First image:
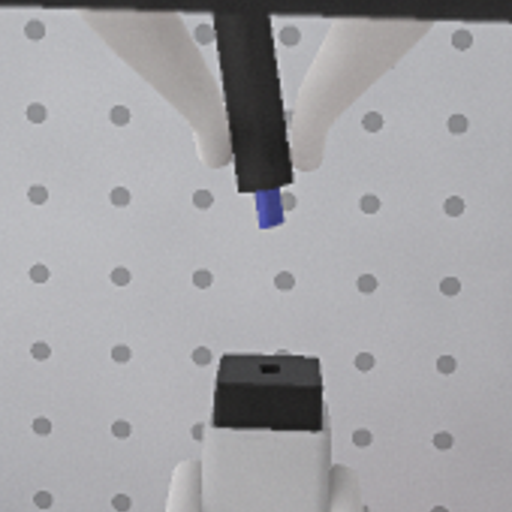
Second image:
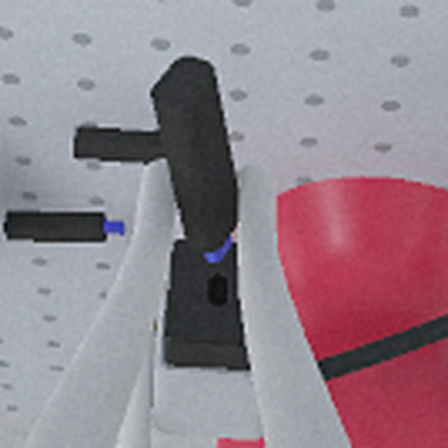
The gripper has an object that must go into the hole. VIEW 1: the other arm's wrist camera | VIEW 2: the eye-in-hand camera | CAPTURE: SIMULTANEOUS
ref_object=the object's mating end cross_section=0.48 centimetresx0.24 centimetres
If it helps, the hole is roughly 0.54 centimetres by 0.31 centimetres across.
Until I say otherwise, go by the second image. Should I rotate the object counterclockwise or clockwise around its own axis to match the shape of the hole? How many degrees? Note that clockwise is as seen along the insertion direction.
Unclear from this view: probably between 19.0° counterclockwise and 49.0° counterclockwise. A closer look or another angle would help.

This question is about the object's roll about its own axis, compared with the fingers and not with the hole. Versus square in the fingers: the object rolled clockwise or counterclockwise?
Clockwise
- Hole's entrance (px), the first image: (269, 368)
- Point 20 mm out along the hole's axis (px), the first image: (273, 240)
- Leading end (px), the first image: (272, 225)
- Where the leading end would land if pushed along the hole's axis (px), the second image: (213, 348)
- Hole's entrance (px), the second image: (218, 289)

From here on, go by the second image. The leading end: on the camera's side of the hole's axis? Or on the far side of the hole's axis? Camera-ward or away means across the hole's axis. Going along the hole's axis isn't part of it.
Camera's side

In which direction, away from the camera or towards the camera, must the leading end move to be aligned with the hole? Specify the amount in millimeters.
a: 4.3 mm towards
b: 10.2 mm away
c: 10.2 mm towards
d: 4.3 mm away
b
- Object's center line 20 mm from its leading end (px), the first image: (252, 91)
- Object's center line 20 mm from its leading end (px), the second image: (199, 155)
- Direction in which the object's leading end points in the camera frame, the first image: [0.14, 0.99, 0.00]
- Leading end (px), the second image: (219, 249)
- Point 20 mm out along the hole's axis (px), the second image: (223, 207)

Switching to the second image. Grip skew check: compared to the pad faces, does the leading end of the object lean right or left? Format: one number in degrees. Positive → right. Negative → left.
10.2

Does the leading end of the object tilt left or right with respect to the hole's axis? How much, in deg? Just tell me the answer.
10.2° right

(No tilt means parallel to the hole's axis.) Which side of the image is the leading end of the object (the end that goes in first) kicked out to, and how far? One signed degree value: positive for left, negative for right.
-10.2°
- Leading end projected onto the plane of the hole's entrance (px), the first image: (266, 386)

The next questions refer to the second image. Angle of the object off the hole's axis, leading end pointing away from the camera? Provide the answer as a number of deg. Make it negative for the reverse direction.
0.8
